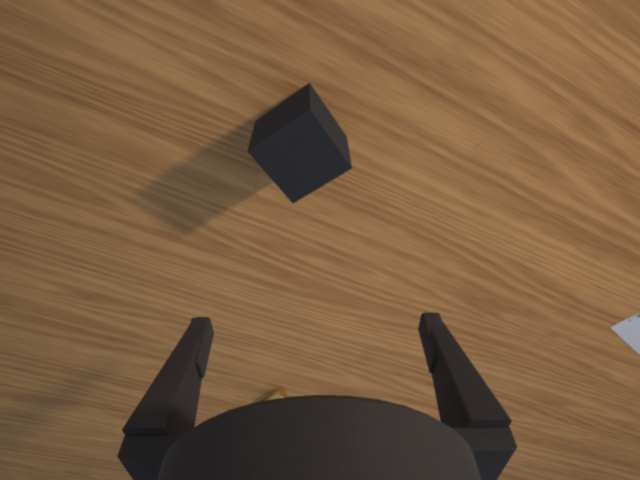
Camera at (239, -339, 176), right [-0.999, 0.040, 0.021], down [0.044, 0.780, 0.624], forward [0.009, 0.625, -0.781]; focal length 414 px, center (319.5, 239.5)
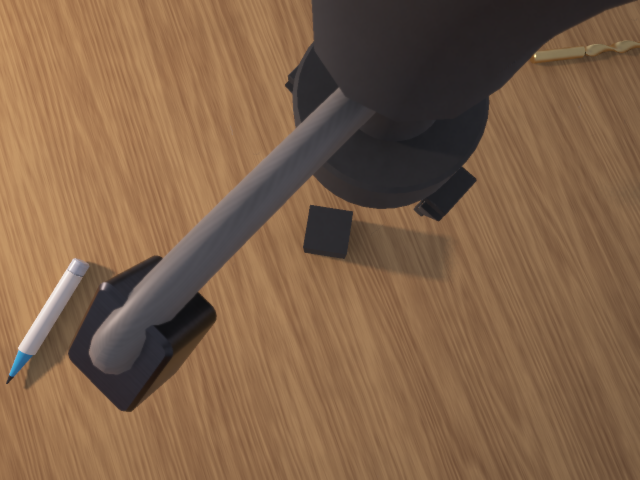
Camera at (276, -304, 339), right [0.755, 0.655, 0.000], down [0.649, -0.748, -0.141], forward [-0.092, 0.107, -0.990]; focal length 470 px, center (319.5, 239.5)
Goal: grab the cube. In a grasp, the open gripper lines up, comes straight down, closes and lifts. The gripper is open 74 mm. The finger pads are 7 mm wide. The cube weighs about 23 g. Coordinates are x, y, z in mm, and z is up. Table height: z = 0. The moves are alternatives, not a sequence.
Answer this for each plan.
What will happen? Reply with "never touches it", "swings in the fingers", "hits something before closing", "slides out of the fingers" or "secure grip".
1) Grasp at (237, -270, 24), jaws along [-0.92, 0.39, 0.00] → slides out of the fingers
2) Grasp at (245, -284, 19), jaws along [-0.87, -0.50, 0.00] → slides out of the fingers
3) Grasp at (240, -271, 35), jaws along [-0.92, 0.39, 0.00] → never touches it
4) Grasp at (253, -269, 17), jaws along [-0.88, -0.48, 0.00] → secure grip
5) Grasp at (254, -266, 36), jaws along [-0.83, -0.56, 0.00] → never touches it
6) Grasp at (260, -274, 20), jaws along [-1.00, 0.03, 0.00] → slides out of the fingers
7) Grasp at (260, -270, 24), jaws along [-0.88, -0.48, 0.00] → secure grip
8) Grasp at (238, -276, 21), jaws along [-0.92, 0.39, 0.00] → slides out of the fingers
